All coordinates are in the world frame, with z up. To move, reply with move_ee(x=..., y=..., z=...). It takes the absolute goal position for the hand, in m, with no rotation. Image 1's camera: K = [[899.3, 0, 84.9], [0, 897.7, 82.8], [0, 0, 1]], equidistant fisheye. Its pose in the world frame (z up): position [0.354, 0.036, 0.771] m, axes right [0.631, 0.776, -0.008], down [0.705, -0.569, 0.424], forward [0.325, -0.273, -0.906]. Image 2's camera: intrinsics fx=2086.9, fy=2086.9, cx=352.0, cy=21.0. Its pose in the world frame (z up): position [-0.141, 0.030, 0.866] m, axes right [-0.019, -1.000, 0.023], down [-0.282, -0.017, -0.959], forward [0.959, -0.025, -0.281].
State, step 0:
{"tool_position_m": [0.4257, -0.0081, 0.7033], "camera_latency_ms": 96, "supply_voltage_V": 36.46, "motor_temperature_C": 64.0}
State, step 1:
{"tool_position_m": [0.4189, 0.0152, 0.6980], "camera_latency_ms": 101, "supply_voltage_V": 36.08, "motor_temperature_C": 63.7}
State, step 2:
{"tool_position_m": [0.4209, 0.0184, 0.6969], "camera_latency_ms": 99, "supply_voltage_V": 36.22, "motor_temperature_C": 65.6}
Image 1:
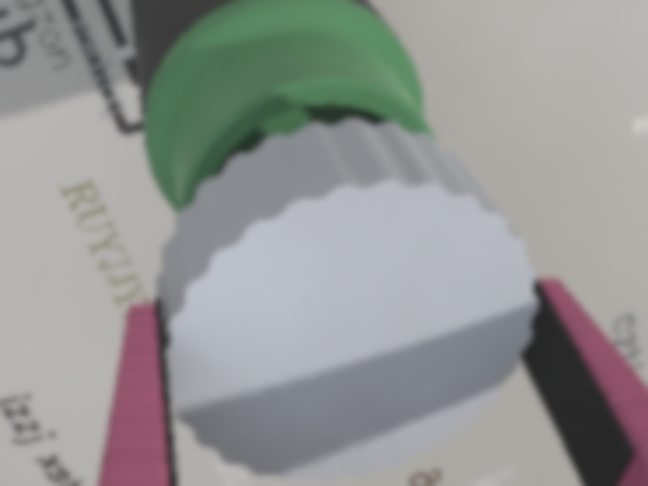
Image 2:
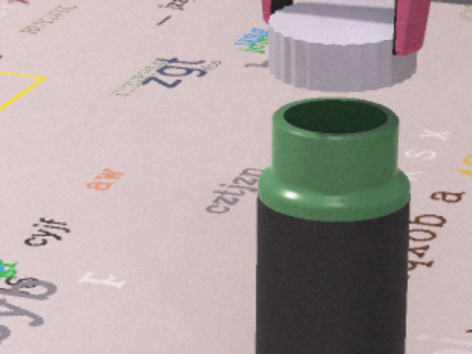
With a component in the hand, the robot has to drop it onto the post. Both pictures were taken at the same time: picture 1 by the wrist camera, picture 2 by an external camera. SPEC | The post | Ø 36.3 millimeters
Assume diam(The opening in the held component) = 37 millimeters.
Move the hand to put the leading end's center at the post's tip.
move_ee(x=0.4209, y=0.0201, z=0.6822)
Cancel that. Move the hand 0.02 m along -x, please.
move_ee(x=0.4009, y=0.0184, z=0.6969)
